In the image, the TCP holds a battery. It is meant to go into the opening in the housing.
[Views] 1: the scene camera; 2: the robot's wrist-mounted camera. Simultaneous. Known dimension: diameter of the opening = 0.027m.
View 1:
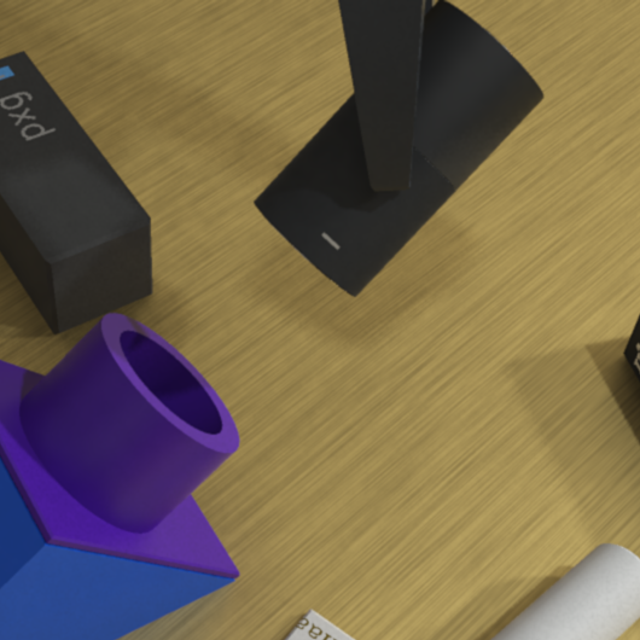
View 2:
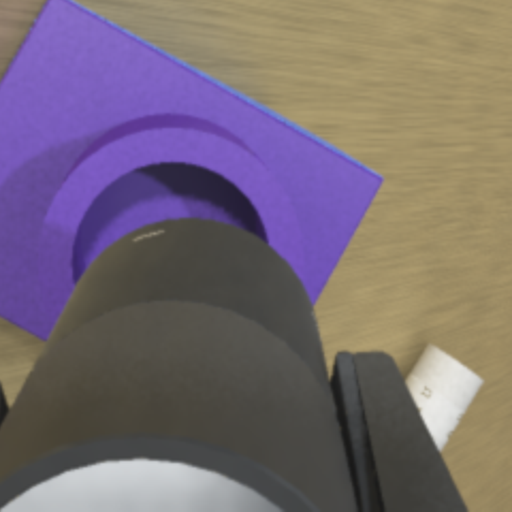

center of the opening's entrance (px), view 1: (171, 381)
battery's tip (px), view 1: (303, 250)
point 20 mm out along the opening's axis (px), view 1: (244, 311)
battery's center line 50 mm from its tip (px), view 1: (492, 48)
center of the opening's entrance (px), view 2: (171, 261)
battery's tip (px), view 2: (190, 343)
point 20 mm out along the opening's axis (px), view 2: (175, 299)
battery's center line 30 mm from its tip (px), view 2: (169, 490)
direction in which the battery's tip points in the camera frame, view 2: [0.04, -0.03, 1.00]
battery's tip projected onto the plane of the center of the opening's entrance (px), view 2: (179, 262)
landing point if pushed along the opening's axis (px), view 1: (169, 382)
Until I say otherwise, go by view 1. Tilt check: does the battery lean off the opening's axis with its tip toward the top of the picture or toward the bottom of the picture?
down
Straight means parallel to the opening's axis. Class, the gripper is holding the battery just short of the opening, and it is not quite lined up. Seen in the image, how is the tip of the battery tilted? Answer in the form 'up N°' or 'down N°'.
down 3°
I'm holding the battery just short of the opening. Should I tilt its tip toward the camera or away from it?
Away from the camera.
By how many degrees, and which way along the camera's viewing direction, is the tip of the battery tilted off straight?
5° toward the camera
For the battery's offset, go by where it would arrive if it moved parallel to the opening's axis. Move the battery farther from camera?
Yes
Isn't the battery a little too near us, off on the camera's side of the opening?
Yes
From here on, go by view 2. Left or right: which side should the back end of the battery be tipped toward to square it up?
Right
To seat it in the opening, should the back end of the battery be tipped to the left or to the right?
right
